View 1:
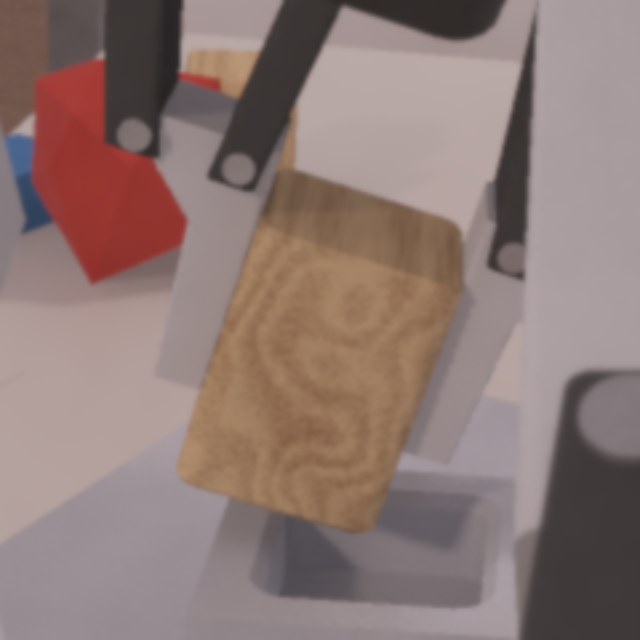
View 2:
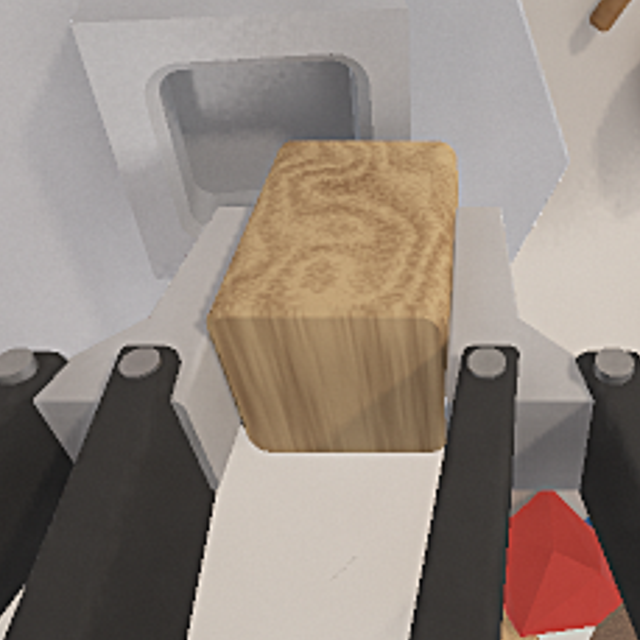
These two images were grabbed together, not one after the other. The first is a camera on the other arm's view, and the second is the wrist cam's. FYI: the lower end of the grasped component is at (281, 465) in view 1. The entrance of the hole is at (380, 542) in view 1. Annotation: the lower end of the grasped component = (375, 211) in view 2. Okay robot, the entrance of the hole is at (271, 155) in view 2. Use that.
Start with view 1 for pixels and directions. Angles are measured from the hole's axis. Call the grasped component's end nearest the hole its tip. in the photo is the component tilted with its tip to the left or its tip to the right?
left
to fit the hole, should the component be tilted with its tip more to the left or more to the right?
right
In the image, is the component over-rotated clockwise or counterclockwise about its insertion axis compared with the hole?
counterclockwise
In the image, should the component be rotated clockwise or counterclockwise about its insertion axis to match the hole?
clockwise
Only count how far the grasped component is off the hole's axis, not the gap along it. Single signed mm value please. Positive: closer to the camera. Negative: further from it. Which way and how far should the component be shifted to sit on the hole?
11.3
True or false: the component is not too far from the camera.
False
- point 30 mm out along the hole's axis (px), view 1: (391, 358)
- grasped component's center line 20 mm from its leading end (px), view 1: (321, 352)
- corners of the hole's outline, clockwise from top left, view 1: (290, 488), (490, 501), (480, 603), (259, 588)
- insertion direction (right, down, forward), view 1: [-0.08, 0.96, 0.28]
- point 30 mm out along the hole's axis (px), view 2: (281, 262)
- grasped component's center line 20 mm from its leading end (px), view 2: (360, 285)
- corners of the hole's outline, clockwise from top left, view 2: (152, 76), (356, 63), (367, 217), (195, 237)
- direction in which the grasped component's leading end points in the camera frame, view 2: [0.00, -0.65, 0.76]
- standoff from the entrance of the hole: 6.7 mm
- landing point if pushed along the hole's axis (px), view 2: (369, 191)
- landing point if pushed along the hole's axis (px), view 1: (279, 505)
